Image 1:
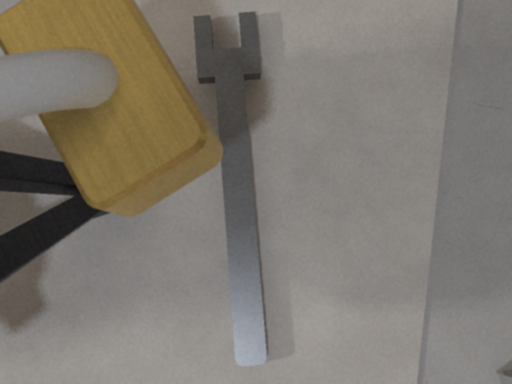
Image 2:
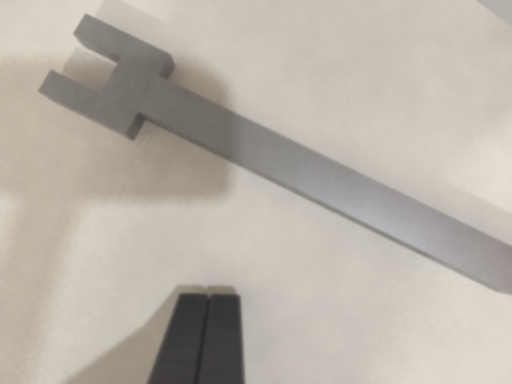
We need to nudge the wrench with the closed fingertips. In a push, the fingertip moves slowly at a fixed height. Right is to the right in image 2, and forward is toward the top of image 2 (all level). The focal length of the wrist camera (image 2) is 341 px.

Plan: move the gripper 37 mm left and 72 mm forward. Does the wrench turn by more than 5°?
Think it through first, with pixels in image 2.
The push goes from (210, 305) to (100, 81).
In image 2, it goes mostly up.
The center of mass is at (268, 155).
The push's line passes left of the center of mass.
Pushing up, left of the center of mass, turns it clockwise.
Answer: Yes

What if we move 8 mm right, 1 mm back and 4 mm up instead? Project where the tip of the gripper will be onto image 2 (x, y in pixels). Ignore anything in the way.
(235, 311)
